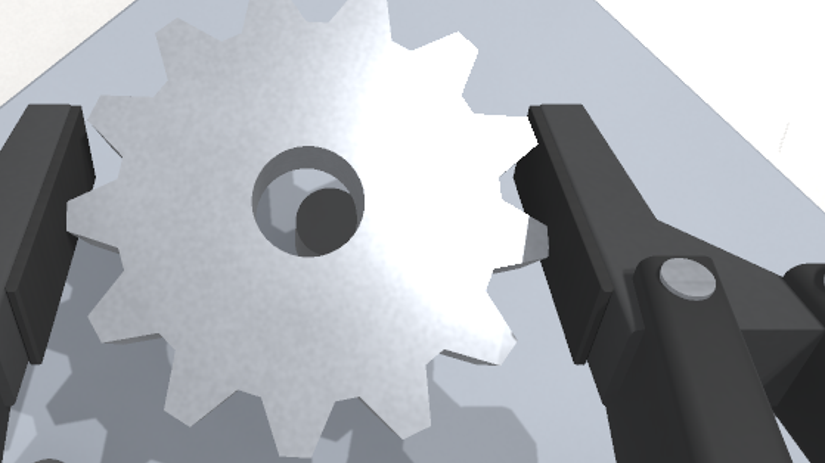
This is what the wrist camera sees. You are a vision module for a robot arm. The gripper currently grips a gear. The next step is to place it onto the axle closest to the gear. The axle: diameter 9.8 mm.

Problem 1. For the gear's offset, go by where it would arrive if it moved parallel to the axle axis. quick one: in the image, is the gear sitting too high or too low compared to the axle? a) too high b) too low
b
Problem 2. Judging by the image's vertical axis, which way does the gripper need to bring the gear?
Up
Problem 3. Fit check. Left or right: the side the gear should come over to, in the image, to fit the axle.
Right
